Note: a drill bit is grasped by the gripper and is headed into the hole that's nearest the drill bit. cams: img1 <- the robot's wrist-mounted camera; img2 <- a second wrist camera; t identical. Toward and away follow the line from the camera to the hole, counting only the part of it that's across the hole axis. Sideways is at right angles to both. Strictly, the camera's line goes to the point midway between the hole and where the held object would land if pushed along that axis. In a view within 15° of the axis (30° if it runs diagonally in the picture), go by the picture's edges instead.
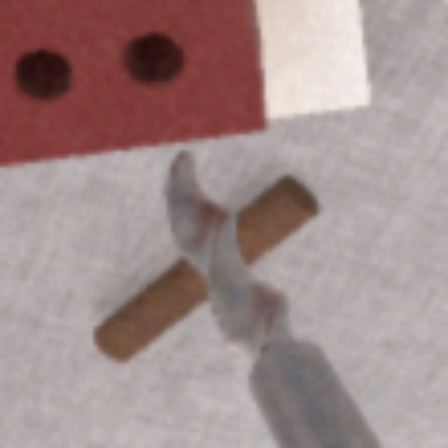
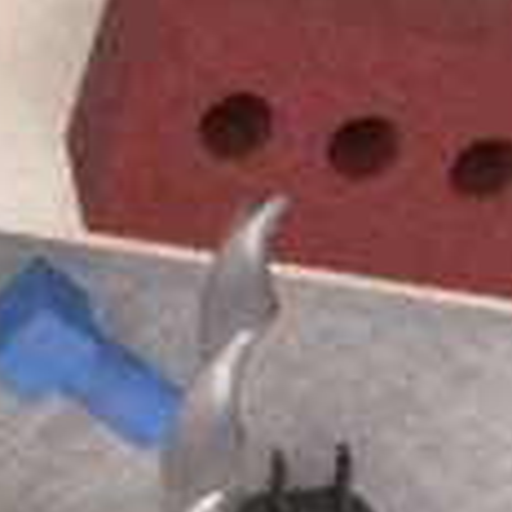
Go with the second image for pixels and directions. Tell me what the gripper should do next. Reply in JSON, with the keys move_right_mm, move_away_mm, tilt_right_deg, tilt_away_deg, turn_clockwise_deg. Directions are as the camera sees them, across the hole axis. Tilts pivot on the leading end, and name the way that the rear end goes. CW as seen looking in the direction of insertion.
{"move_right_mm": 1.6, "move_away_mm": 4.5, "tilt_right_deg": 20, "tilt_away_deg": 1, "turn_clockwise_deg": 0}
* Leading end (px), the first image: [179, 178]
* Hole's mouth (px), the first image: [154, 61]
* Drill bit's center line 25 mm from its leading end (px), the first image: [223, 257]
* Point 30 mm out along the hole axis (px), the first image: [147, 179]
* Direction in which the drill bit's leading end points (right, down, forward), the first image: [-0.24, -0.39, 0.89]
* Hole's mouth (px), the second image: [237, 128]
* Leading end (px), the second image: [258, 212]
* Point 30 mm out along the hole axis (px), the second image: [288, 246]
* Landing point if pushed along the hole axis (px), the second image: [214, 107]
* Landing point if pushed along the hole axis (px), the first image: [181, 70]
